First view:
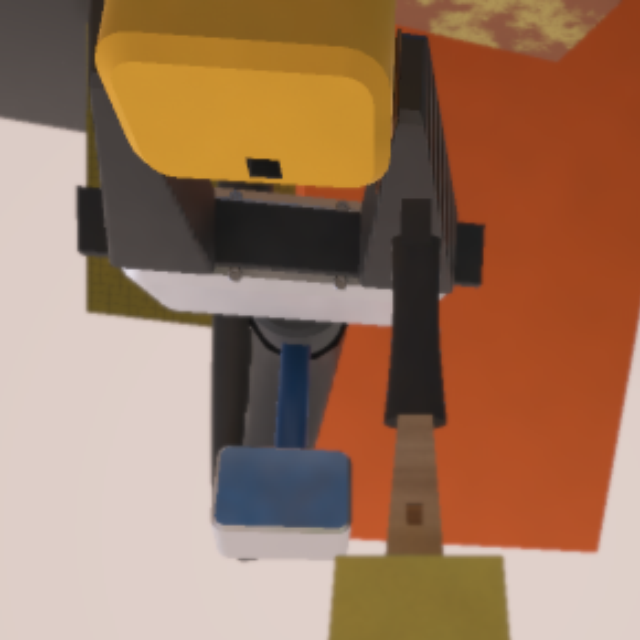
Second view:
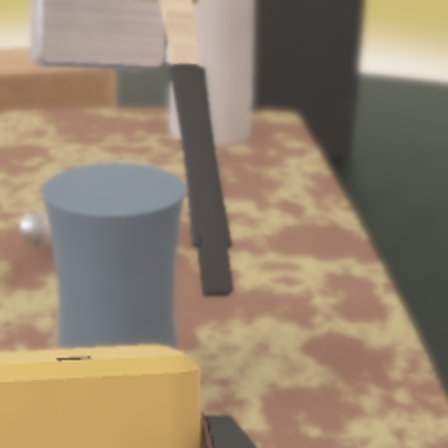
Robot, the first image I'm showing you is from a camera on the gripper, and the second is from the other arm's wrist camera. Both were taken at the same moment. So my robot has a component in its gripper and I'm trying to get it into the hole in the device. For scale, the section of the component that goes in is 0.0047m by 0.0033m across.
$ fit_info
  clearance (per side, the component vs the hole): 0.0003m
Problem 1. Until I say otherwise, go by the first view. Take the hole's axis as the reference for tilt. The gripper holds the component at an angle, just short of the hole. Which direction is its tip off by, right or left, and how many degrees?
Right, 2 degrees
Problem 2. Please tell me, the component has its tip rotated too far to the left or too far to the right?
Too far to the right.
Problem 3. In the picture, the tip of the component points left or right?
right
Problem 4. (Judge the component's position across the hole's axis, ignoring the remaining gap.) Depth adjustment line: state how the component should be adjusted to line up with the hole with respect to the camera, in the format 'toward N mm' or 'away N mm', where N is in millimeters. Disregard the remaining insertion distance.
away 7.2 mm
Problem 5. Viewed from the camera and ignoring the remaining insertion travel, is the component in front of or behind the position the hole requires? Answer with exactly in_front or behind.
in_front
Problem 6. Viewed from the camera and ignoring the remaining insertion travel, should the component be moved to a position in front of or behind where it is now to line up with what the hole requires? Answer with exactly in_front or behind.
behind
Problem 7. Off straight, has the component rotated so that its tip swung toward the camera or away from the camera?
Away from the camera
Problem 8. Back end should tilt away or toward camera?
away
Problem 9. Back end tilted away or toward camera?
toward
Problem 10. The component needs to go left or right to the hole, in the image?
Left
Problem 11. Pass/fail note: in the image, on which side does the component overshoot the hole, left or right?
Right
